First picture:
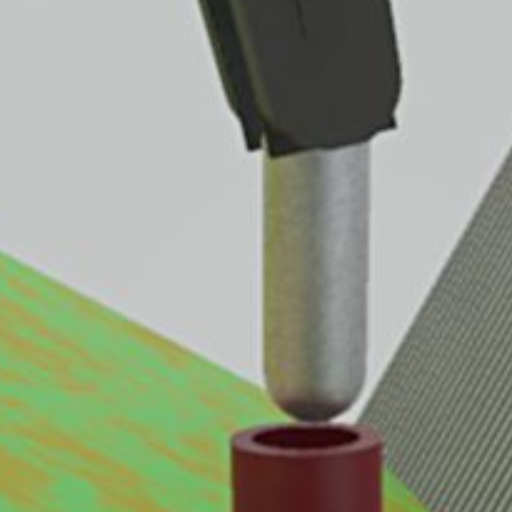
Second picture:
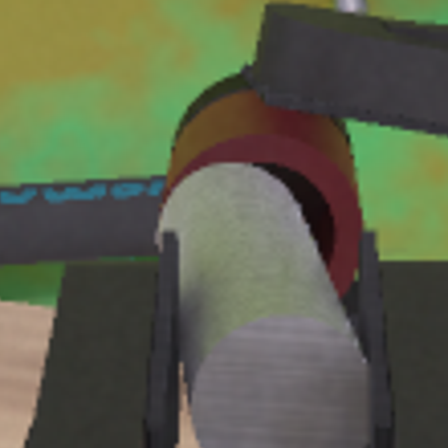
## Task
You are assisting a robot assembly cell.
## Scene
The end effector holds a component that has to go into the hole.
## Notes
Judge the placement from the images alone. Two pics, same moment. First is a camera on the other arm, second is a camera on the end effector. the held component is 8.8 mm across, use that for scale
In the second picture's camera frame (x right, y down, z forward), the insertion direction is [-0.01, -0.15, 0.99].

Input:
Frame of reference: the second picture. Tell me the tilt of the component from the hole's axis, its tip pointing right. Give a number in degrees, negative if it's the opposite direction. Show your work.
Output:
Tip at (225, 219)
30 mm back along its center line: (267, 352)
If it were straight, that would be at (216, 356)
The difference has a component of 50.4 px right
At about 19.75 px/mm, that's 50.4 / 19.75 = 2.6 mm
Its tail end leans asin(2.6 / 30) = 5° that way, so its tip points left
So: -5

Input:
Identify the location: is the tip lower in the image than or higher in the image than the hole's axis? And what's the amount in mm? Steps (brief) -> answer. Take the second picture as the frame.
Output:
Tip at (225, 219), hole at (261, 235)
Gap along the axis ≈ 1.0 mm
Pushed straight in, it lands at (226, 216)
Its miss has a component of 18.9 px up in the image
Scale that way ≈ 15.71 px/mm
Offset = 18.9 / 15.71 = 1.2 mm
So: 1.2 mm higher

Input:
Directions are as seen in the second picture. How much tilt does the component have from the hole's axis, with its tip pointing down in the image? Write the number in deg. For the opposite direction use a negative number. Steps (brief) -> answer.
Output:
Tip at (225, 219)
30 mm back along its center line: (267, 352)
If it were straight, that would be at (216, 356)
The difference has a component of 3.6 px up in the image
At about 19.14 px/mm, that's 3.6 / 19.14 = 0.2 mm
Its tail end leans asin(0.2 / 30) = 0° that way
So: 0
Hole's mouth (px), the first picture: (306, 437)
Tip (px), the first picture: (314, 419)
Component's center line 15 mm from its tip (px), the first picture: (316, 246)
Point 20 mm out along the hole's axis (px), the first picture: (301, 197)
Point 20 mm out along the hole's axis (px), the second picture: (260, 321)
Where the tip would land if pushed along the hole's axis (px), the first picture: (314, 430)

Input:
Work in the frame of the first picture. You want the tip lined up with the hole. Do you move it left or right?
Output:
Left

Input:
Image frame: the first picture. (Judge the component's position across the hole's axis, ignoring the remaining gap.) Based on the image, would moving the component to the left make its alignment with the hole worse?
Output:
No
